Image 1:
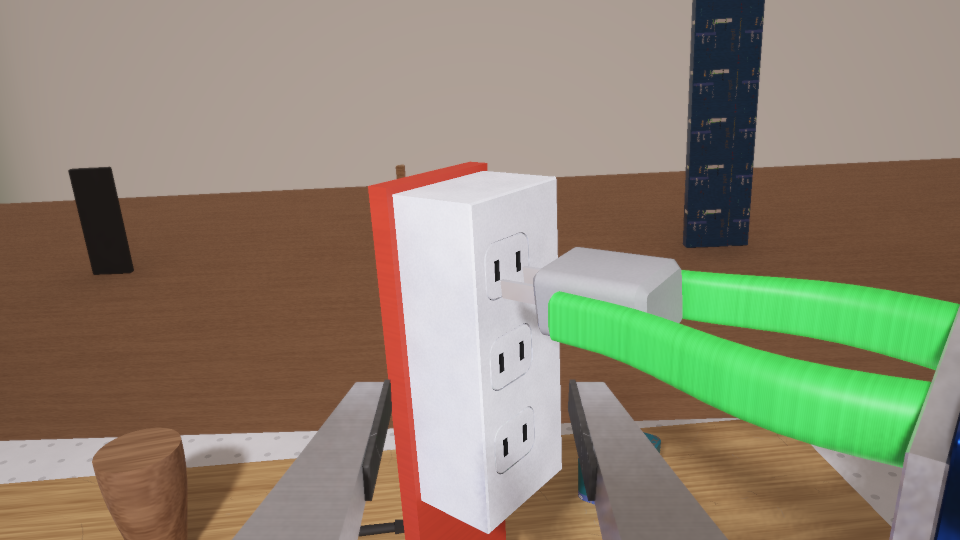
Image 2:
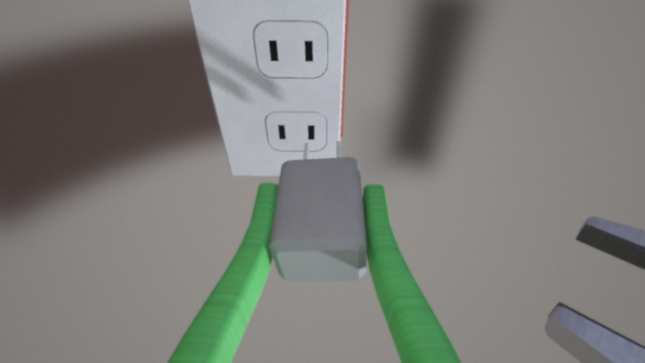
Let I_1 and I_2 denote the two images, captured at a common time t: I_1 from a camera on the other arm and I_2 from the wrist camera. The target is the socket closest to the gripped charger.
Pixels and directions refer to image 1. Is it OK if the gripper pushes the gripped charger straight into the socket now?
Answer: No. Roll the gripped charger 5° clockwise, as seen from its back end. Shift the gripped charger 5.0 mm up in the image and 10.5 mm away from the camera. Then guide it straight in.
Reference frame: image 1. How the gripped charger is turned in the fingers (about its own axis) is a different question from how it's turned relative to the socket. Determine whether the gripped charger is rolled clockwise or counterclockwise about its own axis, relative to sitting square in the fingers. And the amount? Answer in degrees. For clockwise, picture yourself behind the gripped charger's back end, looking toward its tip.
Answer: counterclockwise, 5°
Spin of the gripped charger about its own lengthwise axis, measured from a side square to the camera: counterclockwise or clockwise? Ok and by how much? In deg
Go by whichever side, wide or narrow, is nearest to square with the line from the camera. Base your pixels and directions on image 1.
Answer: counterclockwise, 27°
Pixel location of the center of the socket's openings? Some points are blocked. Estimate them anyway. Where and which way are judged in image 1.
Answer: (507, 265)
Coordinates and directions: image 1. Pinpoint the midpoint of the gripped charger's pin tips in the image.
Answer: (513, 281)
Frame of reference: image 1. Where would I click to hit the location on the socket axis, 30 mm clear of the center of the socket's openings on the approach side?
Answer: (580, 279)
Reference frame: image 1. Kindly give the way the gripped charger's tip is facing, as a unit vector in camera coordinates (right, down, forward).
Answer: [-0.77, -0.13, 0.62]
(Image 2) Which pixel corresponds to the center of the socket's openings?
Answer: (296, 132)
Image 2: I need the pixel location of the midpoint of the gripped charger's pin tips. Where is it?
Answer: (322, 147)
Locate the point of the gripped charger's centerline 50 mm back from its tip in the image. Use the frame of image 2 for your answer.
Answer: (319, 253)
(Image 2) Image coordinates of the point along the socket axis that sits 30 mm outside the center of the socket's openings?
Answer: (290, 180)
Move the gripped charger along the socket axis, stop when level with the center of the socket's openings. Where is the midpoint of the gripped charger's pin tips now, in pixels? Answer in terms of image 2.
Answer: (323, 131)
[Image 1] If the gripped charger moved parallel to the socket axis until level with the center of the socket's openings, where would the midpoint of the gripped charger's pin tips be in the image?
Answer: (488, 276)
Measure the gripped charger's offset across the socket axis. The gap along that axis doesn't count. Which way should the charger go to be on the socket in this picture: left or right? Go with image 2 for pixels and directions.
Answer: left
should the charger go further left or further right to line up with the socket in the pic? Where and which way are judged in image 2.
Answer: further left
